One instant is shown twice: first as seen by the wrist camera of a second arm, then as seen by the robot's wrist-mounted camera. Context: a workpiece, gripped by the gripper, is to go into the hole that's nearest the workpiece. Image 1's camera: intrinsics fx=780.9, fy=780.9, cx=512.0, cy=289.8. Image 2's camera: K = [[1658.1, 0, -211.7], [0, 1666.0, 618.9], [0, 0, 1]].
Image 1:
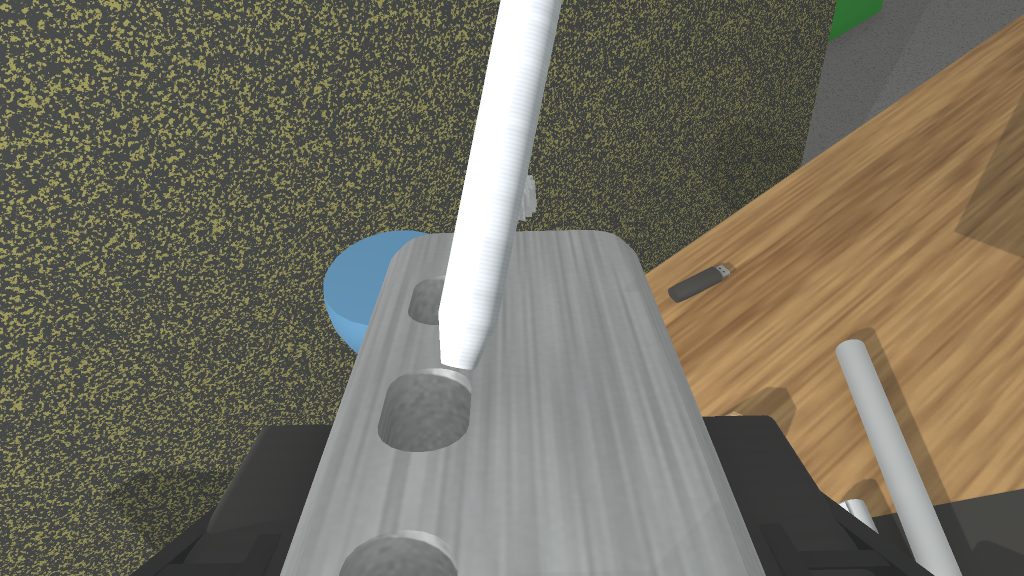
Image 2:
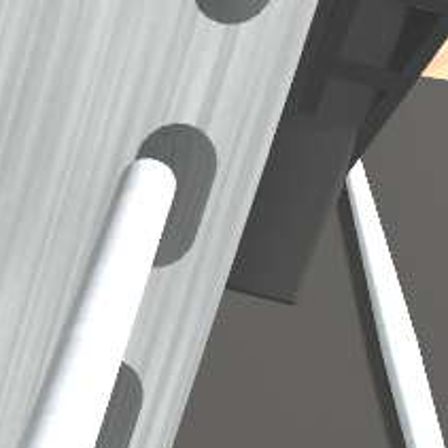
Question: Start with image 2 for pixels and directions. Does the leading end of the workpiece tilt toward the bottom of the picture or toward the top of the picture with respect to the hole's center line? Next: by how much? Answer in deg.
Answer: up, 19°
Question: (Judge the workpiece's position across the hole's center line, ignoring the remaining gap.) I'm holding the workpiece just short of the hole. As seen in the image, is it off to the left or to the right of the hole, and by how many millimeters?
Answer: To the left, 2.9 mm
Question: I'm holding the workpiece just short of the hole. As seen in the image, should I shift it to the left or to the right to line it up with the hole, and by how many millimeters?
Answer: To the right, 2.9 mm
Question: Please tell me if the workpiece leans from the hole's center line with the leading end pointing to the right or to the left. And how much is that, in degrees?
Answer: right, 18°
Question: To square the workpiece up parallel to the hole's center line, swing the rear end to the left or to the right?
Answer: right
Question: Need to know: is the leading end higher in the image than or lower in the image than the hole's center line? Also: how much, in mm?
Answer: higher, 0.6 mm
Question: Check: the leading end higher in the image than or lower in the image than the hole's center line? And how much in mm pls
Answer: higher, 0.6 mm
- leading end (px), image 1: (458, 363)
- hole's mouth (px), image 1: (426, 406)
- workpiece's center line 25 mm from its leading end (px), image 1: (517, 67)
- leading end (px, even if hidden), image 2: (144, 194)
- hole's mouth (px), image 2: (166, 196)
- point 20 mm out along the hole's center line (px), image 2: (220, 219)
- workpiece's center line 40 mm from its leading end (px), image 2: (60, 433)
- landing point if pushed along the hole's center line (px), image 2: (134, 189)
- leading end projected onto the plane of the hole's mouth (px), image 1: (461, 405)
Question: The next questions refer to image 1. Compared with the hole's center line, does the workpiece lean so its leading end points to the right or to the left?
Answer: left
